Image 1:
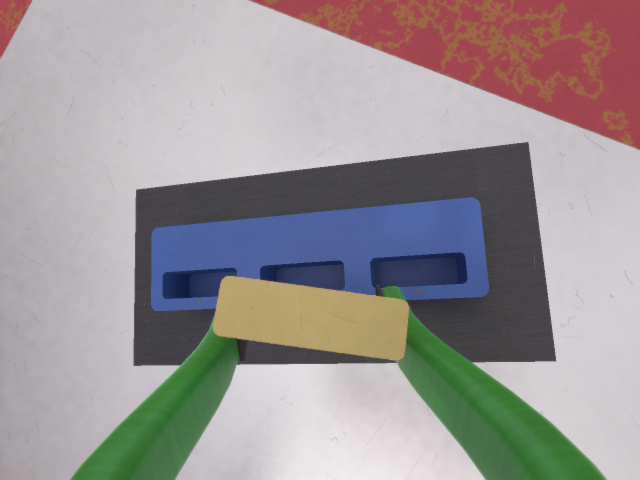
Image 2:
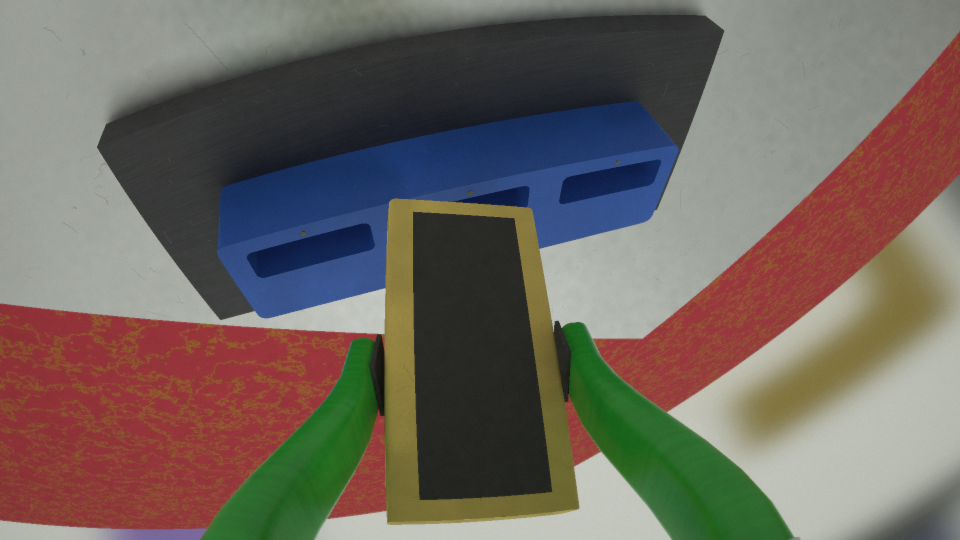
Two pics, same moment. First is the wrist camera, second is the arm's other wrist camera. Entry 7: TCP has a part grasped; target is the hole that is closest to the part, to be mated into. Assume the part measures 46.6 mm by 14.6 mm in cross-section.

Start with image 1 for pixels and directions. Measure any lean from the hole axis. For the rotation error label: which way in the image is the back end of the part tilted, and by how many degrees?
Right, 13°

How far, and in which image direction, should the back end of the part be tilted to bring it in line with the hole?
13° to the left

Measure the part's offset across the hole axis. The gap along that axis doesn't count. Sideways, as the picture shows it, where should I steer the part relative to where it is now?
Further left

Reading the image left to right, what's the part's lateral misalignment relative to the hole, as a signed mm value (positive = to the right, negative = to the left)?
+9.9 mm

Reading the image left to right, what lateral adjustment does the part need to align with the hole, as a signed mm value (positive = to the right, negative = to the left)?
-9.9 mm

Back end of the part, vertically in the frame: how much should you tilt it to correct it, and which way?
3°, down

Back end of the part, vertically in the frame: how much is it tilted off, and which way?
3°, up

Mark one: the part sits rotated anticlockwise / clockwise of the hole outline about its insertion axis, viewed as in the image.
clockwise

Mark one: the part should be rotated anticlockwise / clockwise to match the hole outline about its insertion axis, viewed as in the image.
anticlockwise

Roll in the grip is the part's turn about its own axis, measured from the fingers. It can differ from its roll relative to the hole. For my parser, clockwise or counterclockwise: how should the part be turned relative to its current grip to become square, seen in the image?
counterclockwise

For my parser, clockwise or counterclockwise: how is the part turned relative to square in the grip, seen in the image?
clockwise

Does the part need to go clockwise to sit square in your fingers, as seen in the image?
No

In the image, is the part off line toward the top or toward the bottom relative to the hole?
Toward the bottom

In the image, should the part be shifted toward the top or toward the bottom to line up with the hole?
Toward the top
